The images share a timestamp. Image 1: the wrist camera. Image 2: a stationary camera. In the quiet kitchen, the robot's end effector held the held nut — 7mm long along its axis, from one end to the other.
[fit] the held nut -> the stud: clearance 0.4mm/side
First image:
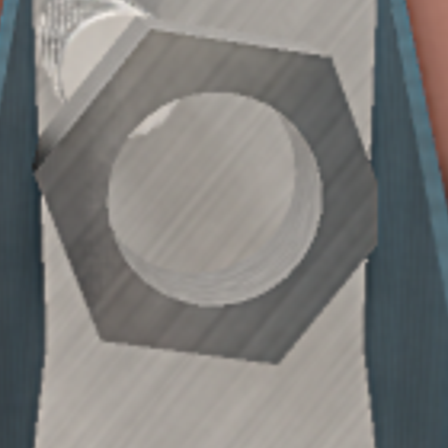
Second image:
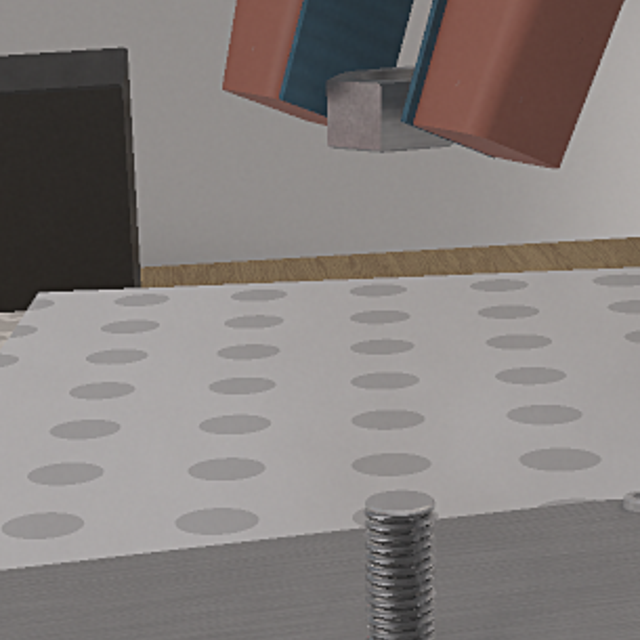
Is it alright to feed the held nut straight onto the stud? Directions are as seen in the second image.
Yes. It's lined up and straight, so push it straight on.
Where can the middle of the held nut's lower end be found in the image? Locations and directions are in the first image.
[196, 174]
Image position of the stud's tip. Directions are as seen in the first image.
[120, 74]
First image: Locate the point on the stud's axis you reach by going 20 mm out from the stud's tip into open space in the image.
[153, 115]
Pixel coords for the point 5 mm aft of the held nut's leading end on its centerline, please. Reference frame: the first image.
[210, 192]
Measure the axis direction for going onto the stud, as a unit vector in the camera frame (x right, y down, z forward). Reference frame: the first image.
[-0.12, -0.17, 0.98]
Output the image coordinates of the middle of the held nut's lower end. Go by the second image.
[397, 142]
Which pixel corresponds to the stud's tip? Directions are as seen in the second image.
[399, 500]
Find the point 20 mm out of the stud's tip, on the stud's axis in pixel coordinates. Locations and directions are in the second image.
[397, 322]
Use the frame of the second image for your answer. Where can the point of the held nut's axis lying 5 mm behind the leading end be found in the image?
[396, 92]
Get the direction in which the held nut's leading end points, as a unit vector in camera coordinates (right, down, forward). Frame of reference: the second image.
[0.07, 0.93, 0.36]
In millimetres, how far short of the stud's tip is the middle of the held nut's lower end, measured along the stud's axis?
38.8 mm
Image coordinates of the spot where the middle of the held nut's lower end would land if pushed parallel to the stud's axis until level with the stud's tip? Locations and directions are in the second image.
[400, 499]
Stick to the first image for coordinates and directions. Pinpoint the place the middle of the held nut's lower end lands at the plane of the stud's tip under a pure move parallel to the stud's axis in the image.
[120, 77]
